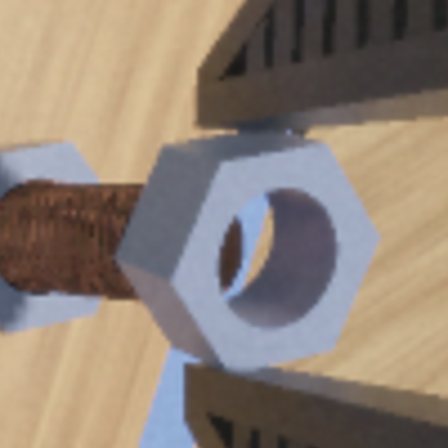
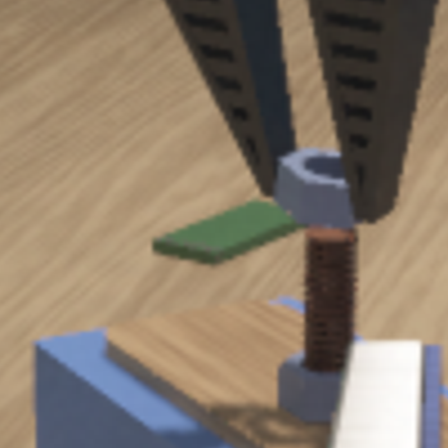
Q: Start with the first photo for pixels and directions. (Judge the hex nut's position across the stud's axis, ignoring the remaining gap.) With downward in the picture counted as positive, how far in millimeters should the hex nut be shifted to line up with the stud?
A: +1 mm
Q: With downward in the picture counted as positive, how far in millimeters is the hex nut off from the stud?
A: -1 mm
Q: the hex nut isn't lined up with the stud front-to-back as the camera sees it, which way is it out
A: forward, toward the camera
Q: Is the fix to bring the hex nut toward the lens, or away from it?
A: Away from the lens, 1 mm.
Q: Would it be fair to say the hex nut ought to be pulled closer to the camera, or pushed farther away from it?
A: pushed
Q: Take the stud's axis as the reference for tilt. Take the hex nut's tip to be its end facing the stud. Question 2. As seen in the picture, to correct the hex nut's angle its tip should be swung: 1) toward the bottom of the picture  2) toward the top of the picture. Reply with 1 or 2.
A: 1
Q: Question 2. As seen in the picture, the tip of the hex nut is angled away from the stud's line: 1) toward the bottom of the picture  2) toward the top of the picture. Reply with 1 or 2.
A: 2
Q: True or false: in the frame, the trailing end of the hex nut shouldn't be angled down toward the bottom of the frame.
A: True
